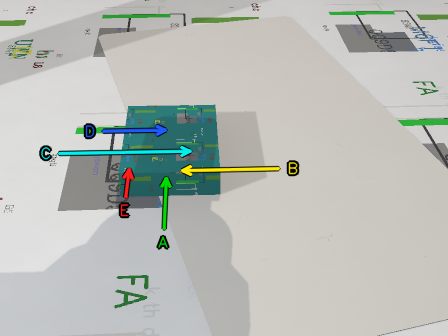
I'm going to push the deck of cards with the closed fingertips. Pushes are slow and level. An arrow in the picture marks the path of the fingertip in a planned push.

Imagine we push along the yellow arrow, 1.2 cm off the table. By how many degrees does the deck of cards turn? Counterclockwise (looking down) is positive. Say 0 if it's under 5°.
-29
